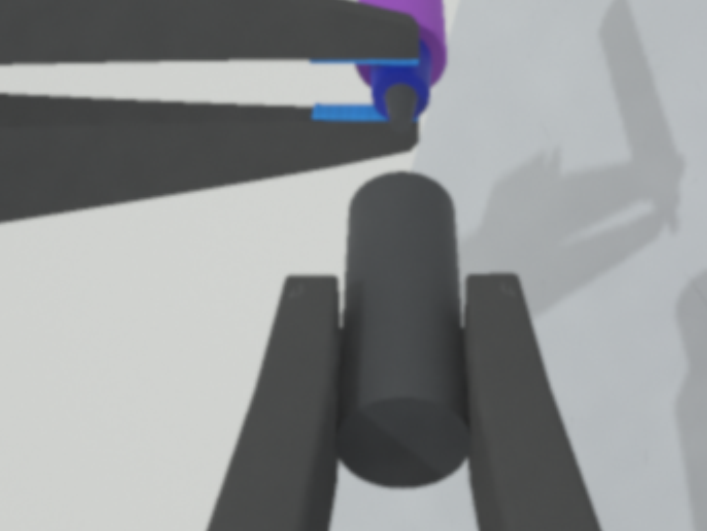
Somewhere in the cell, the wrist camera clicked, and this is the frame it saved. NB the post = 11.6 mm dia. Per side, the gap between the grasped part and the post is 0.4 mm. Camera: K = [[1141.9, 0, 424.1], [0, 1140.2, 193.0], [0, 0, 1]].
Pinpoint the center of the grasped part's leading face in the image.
(401, 213)
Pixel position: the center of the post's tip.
(401, 124)
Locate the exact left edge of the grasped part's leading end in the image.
(348, 214)
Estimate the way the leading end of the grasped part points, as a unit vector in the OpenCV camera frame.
[-0.02, -0.59, 0.81]
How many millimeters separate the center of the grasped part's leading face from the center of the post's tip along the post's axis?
25.1 mm
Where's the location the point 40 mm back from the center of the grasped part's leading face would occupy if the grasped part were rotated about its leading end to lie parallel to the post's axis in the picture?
(403, 407)
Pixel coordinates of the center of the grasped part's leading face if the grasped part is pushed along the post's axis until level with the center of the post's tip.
(401, 124)
